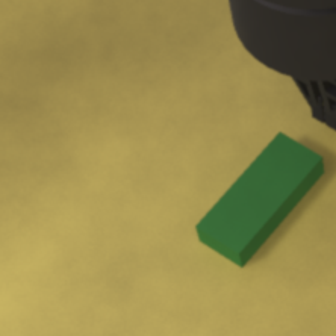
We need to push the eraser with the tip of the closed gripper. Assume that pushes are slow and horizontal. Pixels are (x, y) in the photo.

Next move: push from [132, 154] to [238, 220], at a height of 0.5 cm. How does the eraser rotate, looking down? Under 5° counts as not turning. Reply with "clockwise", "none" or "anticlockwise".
anticlockwise
